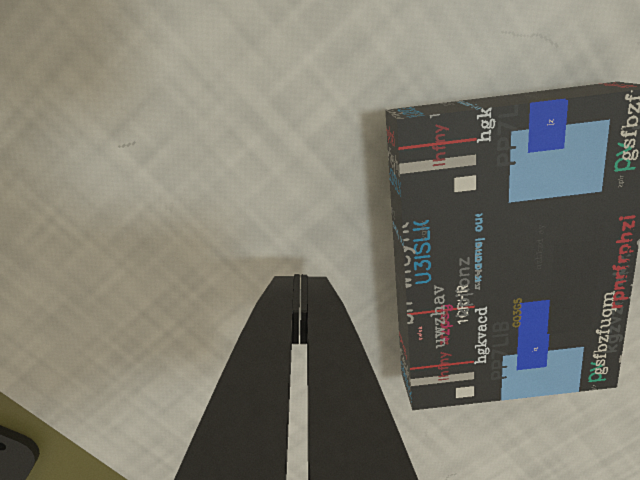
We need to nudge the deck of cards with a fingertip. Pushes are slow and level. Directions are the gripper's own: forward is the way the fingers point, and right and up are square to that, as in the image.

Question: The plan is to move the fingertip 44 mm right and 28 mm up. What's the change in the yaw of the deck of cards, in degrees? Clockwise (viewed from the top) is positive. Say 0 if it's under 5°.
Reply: 24

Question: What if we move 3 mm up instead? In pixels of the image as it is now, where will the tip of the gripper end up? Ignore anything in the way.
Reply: (300, 280)
